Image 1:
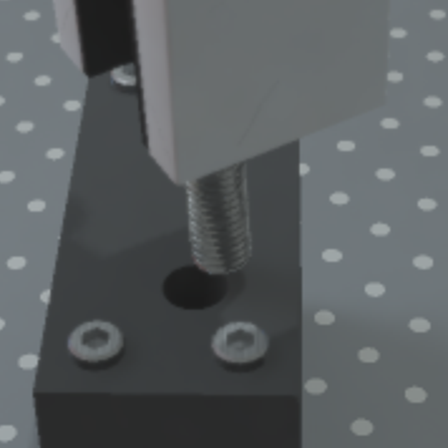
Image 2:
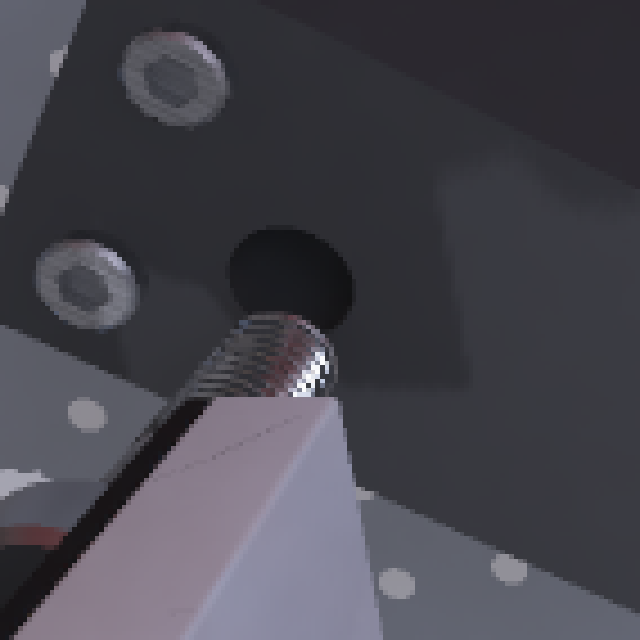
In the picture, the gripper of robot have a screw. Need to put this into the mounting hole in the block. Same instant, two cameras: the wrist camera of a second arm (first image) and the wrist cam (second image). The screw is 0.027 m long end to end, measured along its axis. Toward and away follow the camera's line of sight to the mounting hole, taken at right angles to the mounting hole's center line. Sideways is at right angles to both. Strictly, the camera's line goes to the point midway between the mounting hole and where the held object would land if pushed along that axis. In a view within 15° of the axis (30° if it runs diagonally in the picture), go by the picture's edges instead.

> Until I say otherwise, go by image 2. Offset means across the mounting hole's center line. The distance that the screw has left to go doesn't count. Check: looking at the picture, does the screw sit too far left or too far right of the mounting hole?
Too far right

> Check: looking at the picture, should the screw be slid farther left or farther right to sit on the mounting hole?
Farther left

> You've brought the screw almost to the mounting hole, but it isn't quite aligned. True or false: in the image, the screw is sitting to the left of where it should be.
False

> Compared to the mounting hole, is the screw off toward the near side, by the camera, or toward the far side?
Toward the far side, 2.4 mm.

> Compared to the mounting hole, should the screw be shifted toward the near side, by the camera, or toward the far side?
Toward the near side, 2.4 mm.

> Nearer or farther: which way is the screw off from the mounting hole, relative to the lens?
Farther
